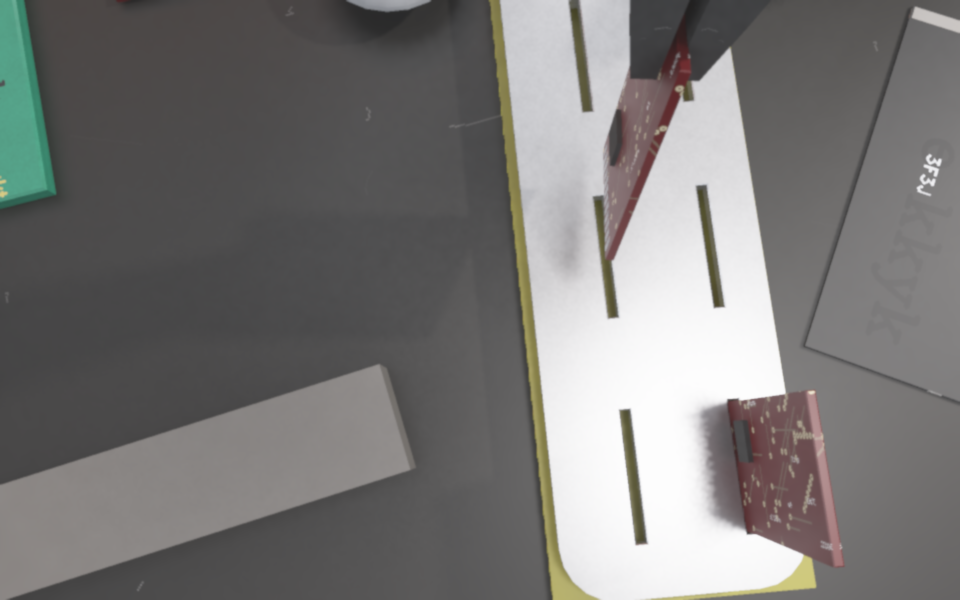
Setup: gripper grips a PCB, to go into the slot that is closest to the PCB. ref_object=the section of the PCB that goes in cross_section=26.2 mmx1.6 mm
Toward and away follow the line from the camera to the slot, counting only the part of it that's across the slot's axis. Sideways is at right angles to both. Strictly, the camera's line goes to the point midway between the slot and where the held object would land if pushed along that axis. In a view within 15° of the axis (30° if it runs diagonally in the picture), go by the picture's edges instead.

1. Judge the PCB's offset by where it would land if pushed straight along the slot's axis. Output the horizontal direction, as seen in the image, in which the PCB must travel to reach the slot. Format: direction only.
right

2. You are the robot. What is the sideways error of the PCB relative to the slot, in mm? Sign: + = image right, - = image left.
-4.1 mm

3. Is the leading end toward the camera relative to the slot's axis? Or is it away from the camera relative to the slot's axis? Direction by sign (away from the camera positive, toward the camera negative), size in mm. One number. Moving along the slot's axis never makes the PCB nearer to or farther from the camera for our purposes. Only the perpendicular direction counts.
5.3

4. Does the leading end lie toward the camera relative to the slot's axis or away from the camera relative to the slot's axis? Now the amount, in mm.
5.3 mm away

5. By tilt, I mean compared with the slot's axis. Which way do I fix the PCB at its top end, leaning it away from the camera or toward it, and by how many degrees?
Toward the camera, 20°

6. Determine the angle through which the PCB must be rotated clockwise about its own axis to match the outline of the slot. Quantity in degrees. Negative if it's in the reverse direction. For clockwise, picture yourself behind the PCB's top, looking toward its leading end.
-9
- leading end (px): (608, 203)
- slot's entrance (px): (605, 255)
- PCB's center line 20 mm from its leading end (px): (632, 135)
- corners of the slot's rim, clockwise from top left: (593, 195), (603, 194), (619, 316), (608, 318)
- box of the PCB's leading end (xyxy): [602, 150, 613, 261]
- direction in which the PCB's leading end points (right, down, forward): [-0.07, 0.48, 0.88]
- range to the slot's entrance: 17.1 cm

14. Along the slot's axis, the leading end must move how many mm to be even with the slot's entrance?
Unclear from nearly end-on: about 6 to 24 mm. A side view would settle it.
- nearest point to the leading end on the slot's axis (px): (616, 236)
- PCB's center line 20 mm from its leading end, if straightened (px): (622, 169)
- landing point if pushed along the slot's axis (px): (598, 225)
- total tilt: 20 degrees
